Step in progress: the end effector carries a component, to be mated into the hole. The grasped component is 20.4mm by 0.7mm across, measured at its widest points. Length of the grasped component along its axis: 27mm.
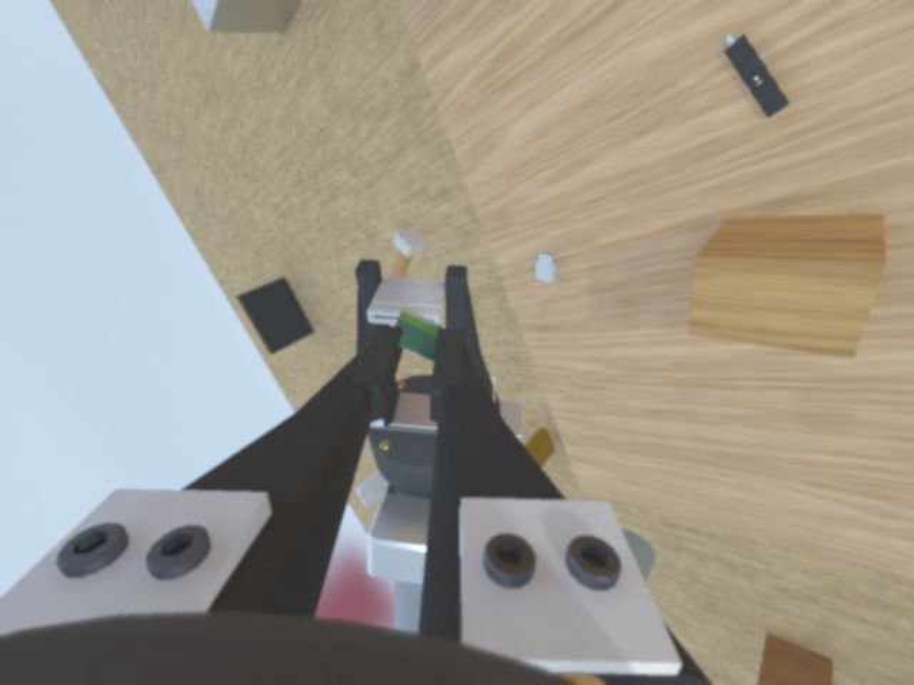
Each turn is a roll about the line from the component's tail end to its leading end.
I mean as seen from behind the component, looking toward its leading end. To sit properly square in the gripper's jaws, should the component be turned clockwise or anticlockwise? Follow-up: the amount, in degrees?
27° anticlockwise
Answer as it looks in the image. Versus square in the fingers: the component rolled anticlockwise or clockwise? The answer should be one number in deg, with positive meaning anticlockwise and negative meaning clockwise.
-27
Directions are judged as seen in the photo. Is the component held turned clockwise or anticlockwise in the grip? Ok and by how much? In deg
27° clockwise
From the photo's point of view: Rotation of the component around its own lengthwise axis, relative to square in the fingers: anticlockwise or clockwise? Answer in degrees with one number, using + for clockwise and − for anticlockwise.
27
